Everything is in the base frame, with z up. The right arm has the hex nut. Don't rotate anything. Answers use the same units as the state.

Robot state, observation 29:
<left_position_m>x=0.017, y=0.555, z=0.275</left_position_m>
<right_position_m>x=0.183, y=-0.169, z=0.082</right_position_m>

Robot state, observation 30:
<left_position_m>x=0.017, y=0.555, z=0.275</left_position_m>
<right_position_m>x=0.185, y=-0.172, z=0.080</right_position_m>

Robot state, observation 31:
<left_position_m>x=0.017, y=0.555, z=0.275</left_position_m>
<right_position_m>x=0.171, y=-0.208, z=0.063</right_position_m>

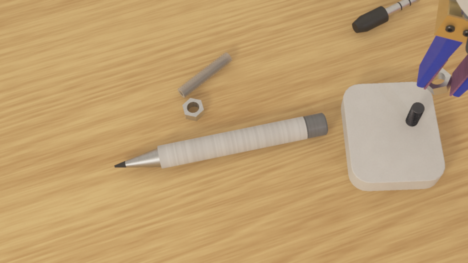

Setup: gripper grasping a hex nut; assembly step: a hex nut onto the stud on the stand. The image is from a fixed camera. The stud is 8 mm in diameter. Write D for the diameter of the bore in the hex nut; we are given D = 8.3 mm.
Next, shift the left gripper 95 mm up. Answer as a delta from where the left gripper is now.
x=0.000, y=0.000, z=0.095
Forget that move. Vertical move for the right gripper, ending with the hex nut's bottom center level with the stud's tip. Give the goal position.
x=0.171, y=-0.208, z=0.037
